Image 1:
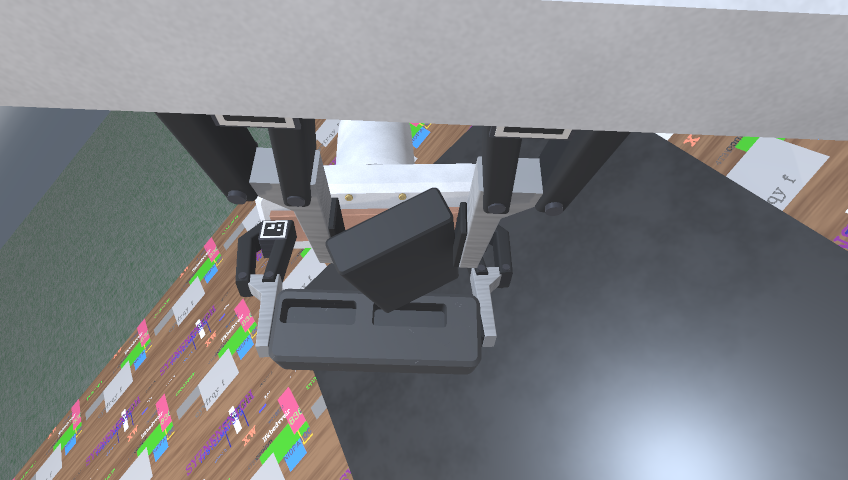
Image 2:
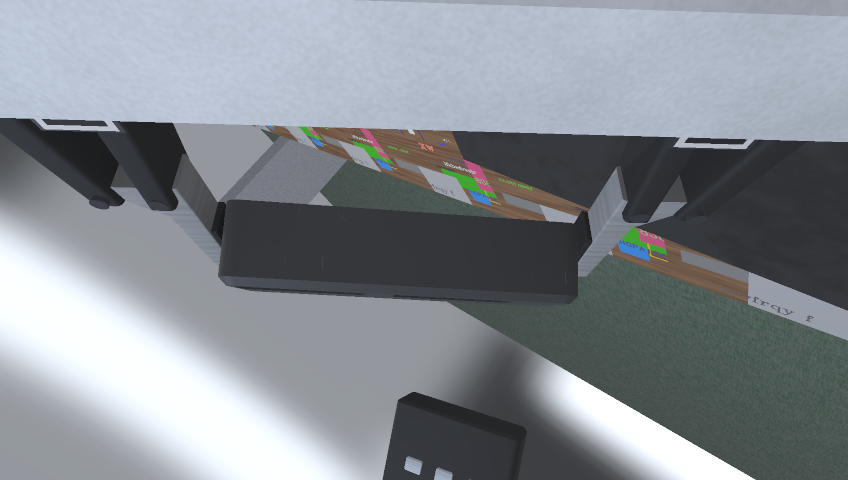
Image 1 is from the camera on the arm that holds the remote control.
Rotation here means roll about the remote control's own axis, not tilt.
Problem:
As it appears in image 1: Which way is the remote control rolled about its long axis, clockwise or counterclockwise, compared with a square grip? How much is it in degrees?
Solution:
28° counterclockwise
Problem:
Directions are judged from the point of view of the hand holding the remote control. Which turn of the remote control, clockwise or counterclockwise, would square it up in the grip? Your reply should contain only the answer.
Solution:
clockwise
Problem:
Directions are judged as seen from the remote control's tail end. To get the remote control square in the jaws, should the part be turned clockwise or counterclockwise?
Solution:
clockwise
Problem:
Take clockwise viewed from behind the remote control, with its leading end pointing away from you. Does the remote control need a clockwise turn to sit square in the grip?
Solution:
yes
